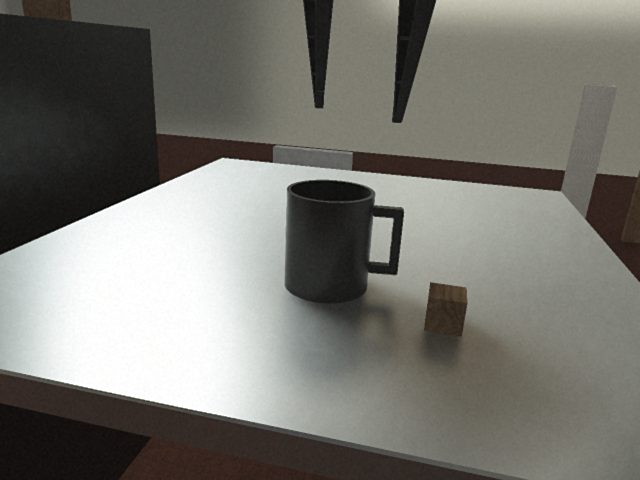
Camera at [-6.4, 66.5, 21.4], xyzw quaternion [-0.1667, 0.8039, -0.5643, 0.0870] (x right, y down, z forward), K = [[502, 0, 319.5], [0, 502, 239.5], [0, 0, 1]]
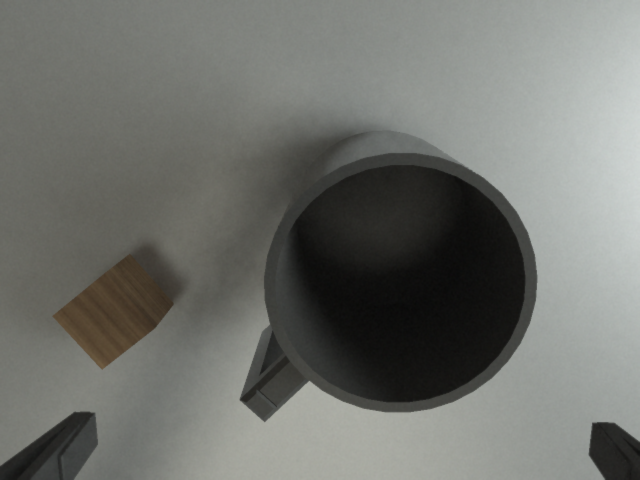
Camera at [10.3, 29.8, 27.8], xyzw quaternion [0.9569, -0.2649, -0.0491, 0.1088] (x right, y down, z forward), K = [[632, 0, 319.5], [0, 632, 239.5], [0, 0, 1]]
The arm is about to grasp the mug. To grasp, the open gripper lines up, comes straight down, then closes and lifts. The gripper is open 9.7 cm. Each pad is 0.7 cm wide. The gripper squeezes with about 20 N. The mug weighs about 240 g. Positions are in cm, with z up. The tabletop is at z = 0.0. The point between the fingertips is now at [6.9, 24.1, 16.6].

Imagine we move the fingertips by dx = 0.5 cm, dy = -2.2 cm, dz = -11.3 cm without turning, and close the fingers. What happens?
It's held firmly, and lifts cleanly.

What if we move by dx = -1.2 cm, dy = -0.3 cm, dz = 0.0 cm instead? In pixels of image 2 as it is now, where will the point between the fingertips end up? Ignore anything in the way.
[298, 471]

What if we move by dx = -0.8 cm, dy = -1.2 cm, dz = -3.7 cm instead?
[337, 406]

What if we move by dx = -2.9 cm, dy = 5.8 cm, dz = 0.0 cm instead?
[50, 262]

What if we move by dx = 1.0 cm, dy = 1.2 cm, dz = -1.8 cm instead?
[352, 325]

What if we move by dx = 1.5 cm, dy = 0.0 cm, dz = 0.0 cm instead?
[405, 399]

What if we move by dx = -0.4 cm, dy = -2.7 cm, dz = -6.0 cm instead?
[375, 403]

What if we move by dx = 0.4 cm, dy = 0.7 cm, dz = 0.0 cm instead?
[338, 394]
